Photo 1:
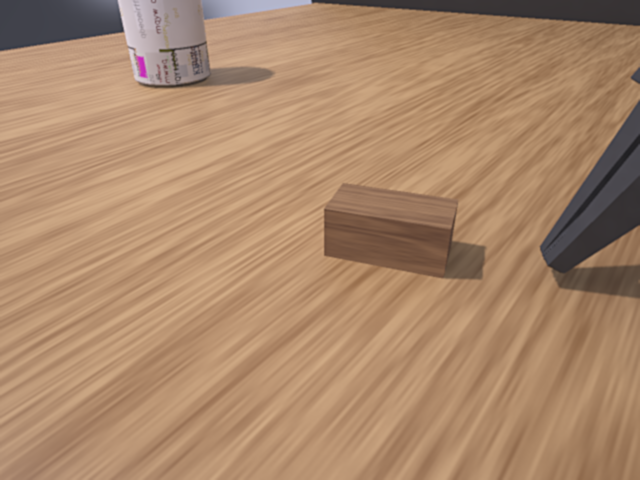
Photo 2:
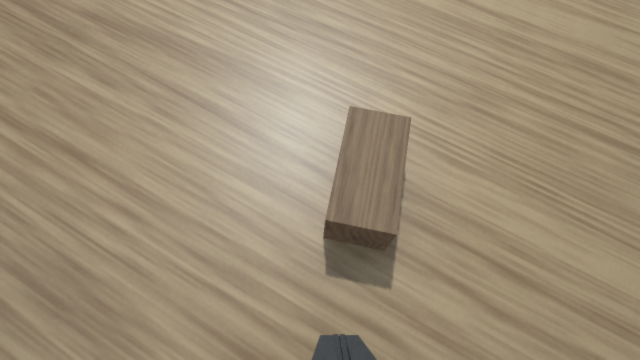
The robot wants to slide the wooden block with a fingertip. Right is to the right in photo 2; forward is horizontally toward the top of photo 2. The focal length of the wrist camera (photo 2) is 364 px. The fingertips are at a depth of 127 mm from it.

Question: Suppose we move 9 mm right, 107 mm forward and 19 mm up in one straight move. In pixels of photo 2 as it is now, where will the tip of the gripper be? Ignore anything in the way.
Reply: (357, 67)

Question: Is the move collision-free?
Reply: No.

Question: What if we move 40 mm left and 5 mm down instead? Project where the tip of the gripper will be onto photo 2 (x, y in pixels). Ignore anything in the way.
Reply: (226, 344)

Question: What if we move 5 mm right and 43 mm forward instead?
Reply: (348, 227)
